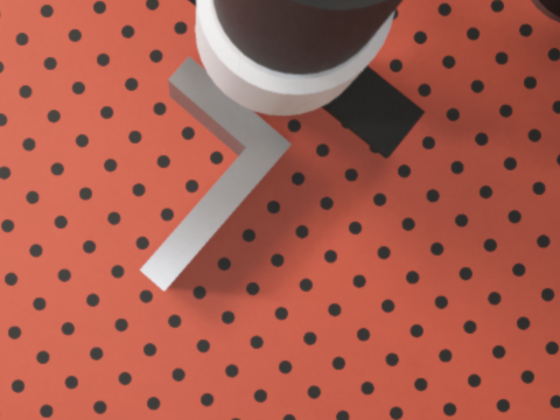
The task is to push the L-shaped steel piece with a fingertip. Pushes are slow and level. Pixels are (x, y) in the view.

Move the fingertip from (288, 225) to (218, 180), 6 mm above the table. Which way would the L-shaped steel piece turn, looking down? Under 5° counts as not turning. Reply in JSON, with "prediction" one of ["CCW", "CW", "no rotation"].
{"prediction": "no rotation"}
